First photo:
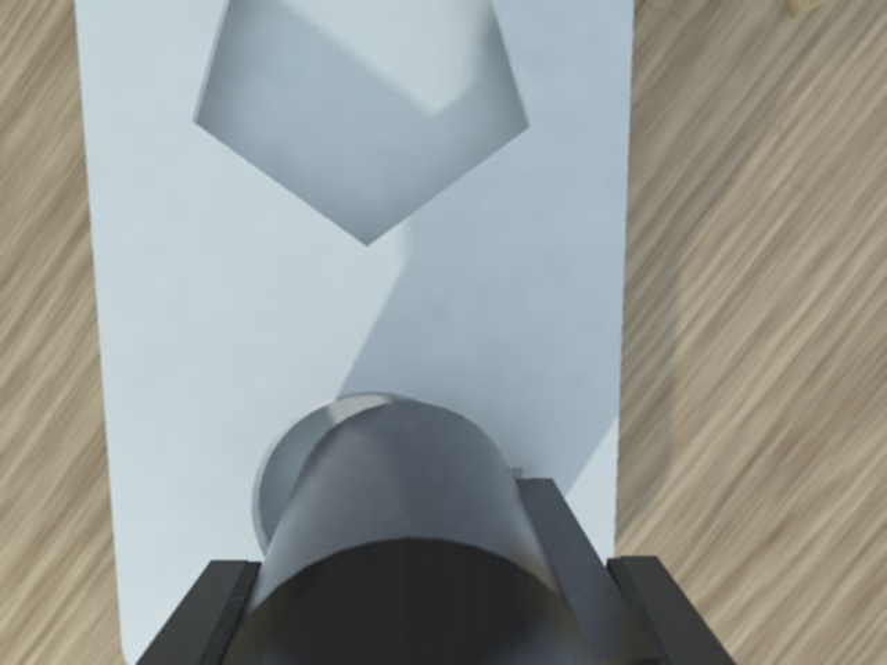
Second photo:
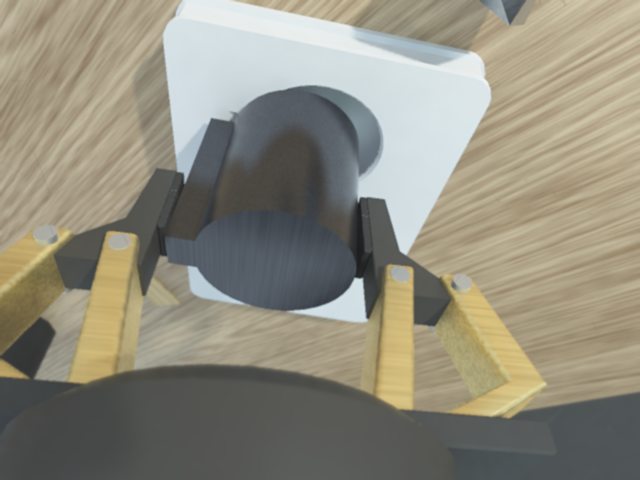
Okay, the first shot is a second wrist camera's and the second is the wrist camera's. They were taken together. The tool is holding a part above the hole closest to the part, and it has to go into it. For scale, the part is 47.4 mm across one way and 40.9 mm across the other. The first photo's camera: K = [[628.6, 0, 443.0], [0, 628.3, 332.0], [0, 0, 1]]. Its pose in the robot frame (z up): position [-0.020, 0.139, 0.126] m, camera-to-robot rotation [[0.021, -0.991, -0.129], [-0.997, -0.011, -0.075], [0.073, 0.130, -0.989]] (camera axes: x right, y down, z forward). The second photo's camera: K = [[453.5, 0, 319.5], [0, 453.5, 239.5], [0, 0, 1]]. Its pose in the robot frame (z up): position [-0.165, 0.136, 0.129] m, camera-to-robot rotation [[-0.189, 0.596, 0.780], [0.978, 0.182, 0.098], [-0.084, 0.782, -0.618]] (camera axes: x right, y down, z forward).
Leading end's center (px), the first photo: [405, 509]
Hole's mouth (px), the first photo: [371, 506]
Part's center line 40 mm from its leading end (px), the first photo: [408, 659]
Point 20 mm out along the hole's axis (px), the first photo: [365, 559]
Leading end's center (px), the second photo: [295, 146]
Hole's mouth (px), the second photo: [315, 144]
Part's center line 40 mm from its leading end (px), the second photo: [279, 241]
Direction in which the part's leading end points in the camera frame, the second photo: [0.07, -0.76, 0.65]
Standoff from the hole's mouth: 3 mm
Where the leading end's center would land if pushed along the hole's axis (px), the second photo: [296, 141]
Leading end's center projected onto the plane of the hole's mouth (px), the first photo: [405, 504]
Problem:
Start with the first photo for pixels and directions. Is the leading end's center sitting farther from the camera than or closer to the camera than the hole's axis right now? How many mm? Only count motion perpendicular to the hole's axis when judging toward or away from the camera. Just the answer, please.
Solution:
Closer, 1 mm
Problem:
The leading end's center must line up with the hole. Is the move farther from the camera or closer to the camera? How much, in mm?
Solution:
Farther, 1 mm
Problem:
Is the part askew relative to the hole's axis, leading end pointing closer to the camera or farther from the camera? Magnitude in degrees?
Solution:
Closer, 3°
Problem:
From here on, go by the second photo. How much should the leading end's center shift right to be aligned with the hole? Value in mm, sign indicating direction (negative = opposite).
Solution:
6
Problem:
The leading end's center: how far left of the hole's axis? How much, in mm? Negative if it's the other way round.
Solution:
6
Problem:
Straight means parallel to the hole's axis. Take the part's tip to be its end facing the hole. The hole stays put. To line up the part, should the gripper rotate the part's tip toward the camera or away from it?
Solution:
Rotate the tip 2° toward the camera.
